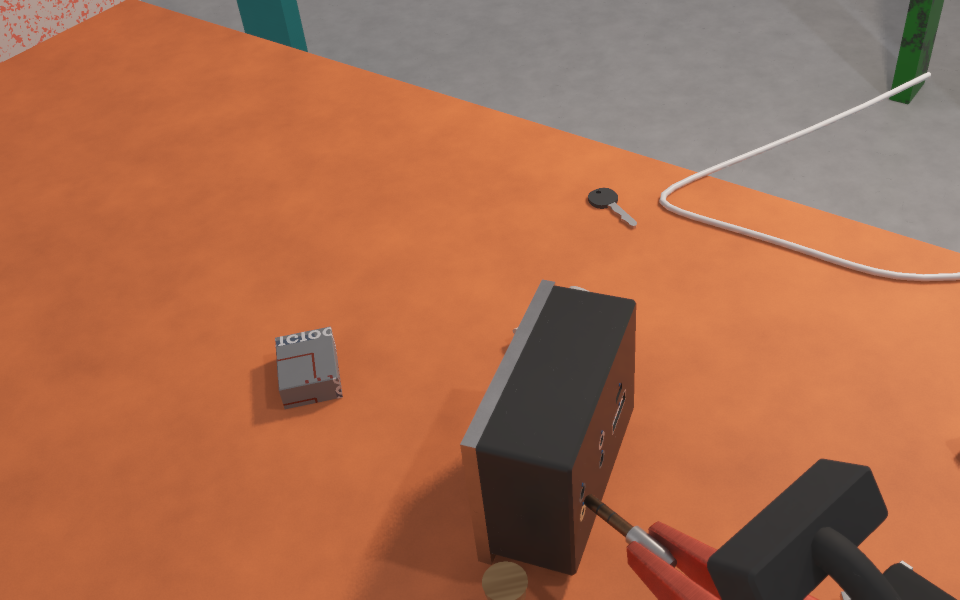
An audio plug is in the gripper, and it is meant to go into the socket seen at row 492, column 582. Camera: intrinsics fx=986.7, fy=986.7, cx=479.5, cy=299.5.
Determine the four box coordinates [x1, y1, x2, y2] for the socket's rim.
[580, 485, 584, 499]

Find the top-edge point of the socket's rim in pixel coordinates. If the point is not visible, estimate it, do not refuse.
(584, 485)

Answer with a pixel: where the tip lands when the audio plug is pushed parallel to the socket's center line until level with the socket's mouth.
(579, 496)

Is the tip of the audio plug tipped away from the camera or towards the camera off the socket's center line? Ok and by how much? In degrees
Away, 22 degrees

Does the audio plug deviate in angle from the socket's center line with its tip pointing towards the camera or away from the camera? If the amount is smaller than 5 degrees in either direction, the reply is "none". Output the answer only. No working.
Away

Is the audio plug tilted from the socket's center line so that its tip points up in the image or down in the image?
Up

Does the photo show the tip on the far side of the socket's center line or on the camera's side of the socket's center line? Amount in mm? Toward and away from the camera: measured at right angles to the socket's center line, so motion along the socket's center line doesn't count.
Can't tell exactly from this view: probably between 8.0 mm to the camera's side and 4.0 mm to the far side. A closer look or another angle would help.
